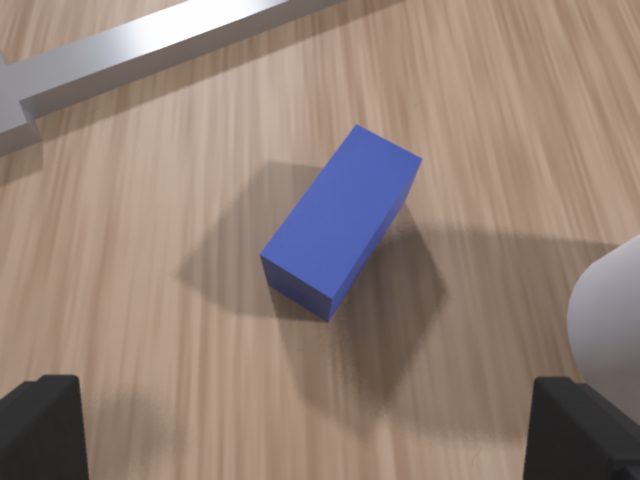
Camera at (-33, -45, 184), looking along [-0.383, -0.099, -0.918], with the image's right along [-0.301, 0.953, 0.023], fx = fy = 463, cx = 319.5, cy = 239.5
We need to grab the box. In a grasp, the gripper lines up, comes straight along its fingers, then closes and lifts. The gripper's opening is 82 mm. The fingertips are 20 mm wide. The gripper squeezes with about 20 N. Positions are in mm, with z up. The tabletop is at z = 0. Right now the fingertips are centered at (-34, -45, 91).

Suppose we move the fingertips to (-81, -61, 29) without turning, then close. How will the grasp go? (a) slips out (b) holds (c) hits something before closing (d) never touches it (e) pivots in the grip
a
